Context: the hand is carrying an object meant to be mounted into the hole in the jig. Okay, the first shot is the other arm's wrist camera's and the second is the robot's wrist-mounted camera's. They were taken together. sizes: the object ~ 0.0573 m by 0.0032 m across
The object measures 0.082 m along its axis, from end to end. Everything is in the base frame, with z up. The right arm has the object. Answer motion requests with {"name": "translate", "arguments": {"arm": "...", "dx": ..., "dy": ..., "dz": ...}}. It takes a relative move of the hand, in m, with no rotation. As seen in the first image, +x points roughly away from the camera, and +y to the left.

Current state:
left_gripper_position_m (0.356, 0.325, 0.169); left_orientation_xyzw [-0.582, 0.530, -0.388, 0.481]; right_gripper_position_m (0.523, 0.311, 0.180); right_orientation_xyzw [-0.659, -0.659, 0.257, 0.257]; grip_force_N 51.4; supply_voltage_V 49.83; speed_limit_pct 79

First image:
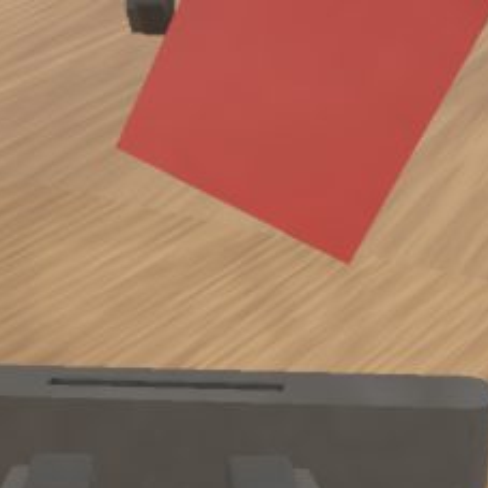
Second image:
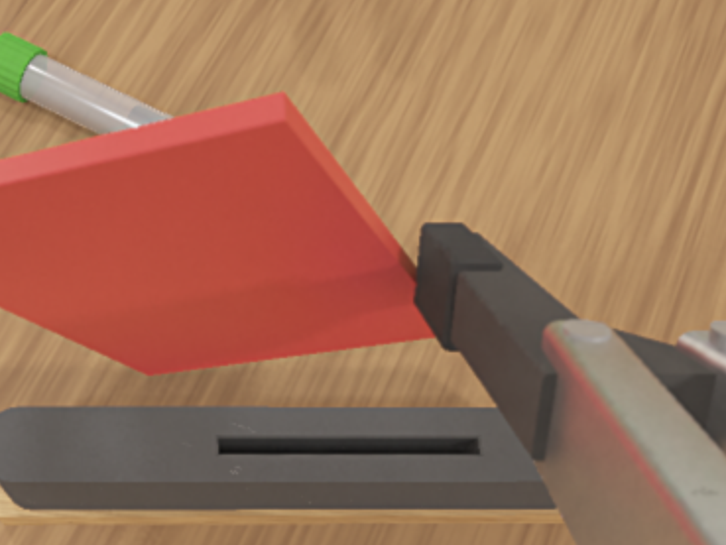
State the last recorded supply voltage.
49.83 V
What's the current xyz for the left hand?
(0.356, 0.325, 0.169)
